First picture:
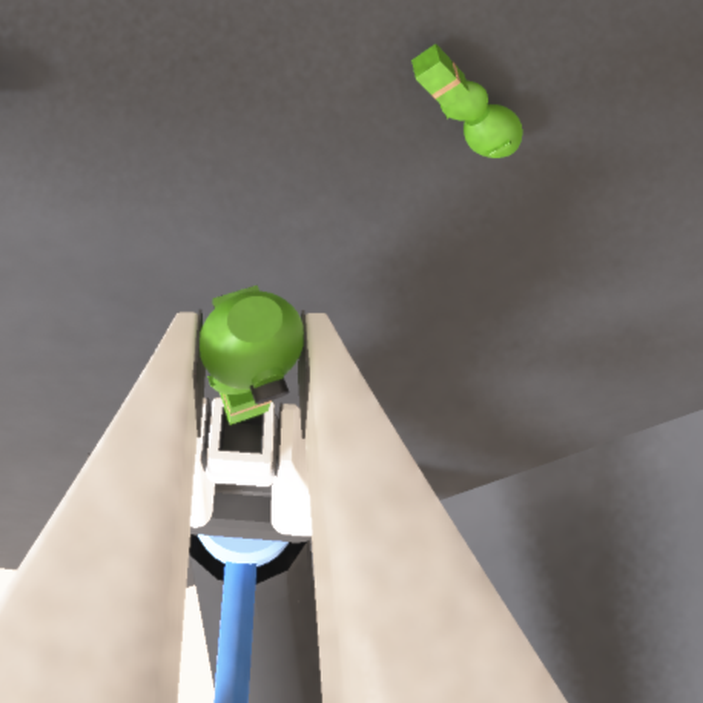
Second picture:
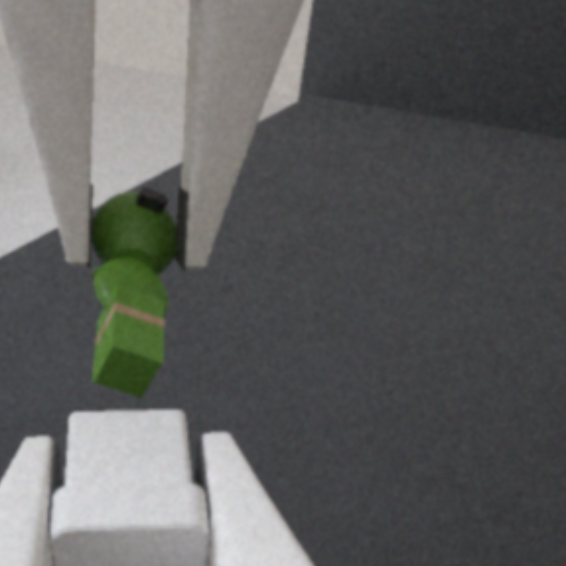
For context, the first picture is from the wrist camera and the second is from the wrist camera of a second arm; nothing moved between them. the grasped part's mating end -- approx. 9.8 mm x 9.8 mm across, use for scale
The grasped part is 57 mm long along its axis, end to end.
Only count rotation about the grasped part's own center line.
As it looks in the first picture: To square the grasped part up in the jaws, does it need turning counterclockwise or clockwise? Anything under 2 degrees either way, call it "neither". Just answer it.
clockwise
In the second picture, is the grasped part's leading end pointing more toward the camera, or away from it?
toward
